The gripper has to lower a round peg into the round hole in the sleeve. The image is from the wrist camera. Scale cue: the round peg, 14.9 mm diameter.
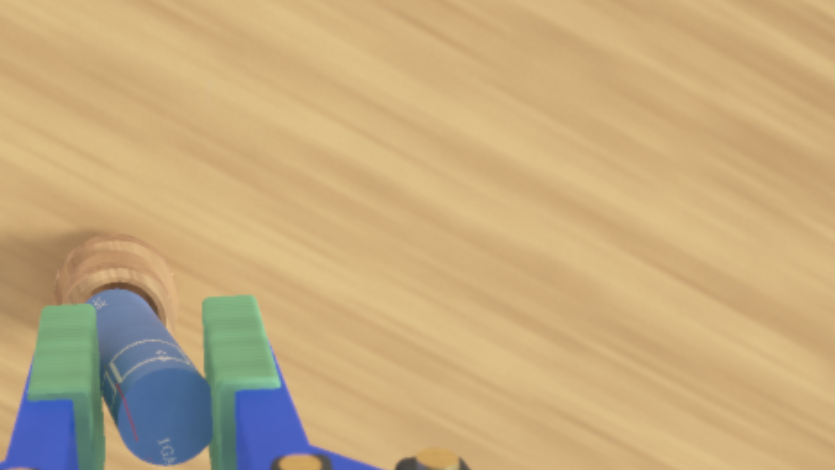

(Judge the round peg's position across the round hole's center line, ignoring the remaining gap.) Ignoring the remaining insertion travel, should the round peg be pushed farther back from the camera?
Yes.
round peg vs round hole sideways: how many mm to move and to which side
0.6 mm, right
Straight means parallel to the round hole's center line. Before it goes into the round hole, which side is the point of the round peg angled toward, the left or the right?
It's angled toward the left.
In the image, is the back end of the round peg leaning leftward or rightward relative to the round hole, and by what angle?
Rightward, 8°
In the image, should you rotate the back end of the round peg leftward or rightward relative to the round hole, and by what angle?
Leftward, 8°
